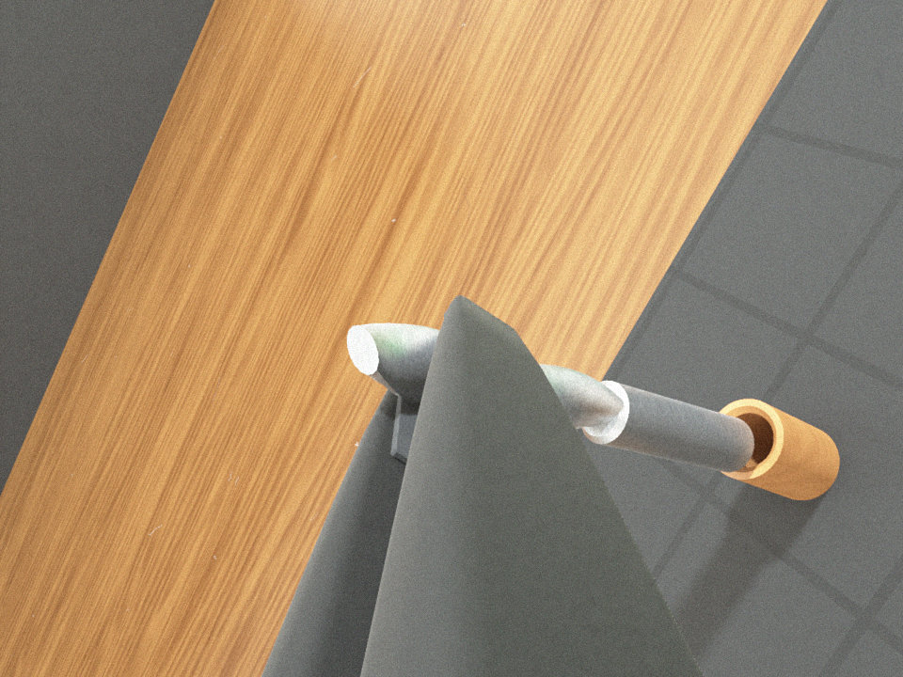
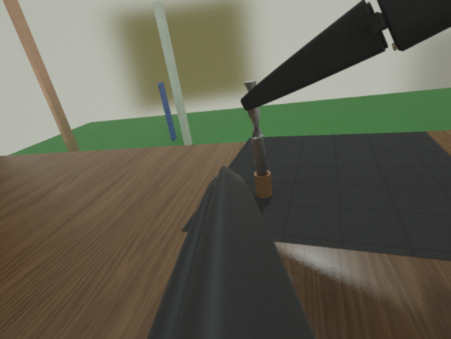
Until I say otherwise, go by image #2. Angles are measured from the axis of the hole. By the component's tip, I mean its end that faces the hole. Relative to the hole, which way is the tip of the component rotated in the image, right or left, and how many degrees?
Right, 2 degrees
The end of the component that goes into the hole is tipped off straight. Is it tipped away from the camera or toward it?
away
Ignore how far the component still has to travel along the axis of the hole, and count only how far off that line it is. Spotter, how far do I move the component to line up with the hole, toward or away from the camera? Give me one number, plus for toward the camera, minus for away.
-2 mm
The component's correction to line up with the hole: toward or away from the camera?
Away
